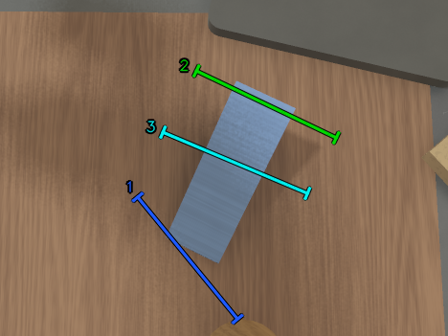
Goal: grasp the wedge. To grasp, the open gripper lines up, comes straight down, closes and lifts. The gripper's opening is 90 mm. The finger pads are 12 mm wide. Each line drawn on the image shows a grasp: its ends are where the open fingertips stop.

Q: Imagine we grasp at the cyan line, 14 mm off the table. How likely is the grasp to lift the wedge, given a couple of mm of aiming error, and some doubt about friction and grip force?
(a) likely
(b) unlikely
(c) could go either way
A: a
